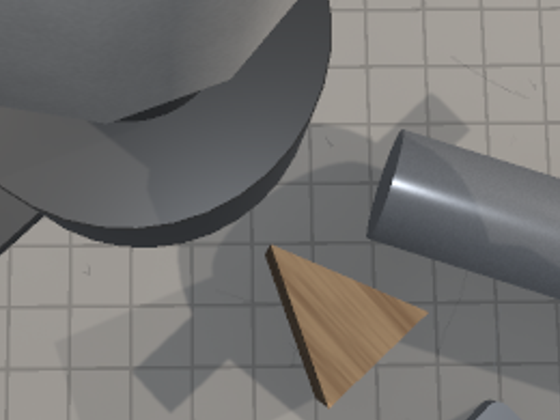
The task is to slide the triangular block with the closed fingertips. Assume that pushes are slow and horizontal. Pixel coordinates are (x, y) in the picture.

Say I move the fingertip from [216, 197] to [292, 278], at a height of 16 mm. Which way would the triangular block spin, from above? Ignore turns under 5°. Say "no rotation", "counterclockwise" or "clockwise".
no rotation
